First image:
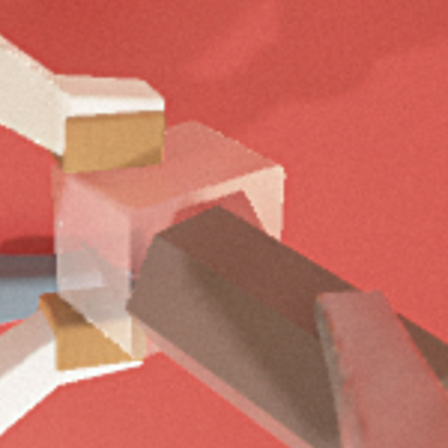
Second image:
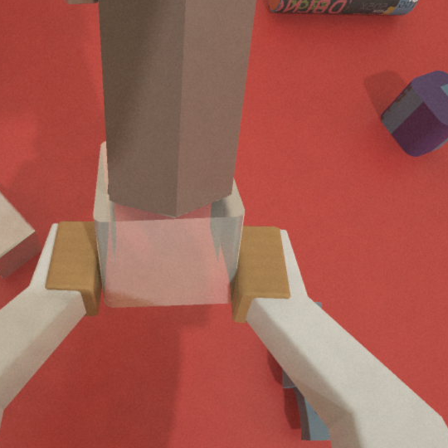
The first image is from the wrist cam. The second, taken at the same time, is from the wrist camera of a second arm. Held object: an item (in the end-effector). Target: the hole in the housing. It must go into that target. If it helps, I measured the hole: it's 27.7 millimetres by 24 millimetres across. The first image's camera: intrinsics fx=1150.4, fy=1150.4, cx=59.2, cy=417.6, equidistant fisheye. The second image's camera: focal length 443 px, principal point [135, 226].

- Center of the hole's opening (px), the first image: [209, 262]
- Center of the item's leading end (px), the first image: [183, 275]
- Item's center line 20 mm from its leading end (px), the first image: [265, 329]
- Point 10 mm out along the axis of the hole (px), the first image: [245, 287]
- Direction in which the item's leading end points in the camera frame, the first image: [-0.58, -0.50, 0.64]
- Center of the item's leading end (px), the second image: [166, 185]
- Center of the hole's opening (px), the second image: [164, 173]
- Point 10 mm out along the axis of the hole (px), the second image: [163, 130]
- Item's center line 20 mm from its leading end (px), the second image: [169, 86]
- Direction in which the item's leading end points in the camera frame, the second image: [0.01, 0.82, 0.57]
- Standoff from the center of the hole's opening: 0.9 mm
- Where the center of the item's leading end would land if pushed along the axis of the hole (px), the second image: [166, 189]
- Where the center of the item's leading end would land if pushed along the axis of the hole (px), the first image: [180, 272]
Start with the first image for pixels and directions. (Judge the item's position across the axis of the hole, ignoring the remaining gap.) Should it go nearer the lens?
No
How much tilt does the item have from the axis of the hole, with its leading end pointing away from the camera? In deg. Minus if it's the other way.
-4
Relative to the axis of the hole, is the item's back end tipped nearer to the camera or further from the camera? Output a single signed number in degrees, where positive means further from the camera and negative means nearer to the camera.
4
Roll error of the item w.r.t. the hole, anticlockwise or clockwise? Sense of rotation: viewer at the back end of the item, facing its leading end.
Anticlockwise
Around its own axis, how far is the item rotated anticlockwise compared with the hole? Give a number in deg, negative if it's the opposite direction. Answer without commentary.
4
